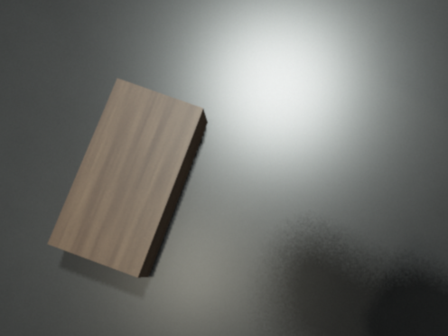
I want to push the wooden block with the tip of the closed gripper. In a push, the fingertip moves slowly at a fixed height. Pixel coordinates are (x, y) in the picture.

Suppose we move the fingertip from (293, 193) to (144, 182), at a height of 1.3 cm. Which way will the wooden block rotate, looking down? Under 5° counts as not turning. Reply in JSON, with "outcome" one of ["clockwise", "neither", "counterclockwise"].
{"outcome": "neither"}
